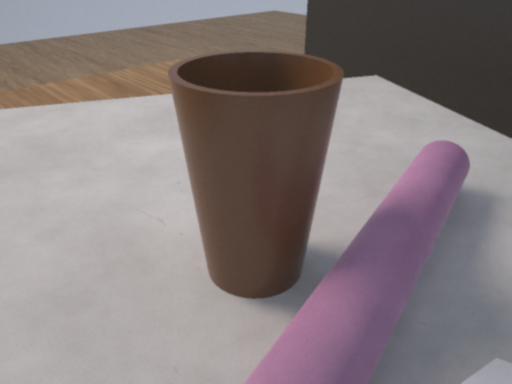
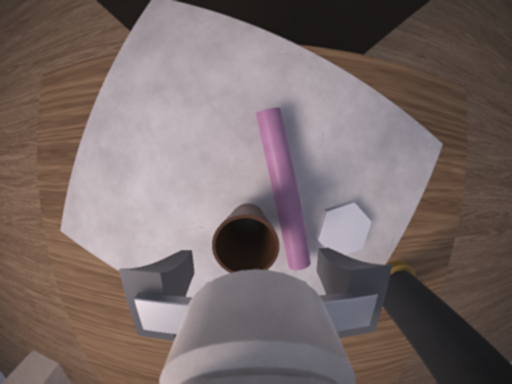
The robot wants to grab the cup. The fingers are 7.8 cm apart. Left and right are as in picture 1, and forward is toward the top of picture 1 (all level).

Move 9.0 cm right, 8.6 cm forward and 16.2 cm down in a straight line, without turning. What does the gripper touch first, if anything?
Nothing
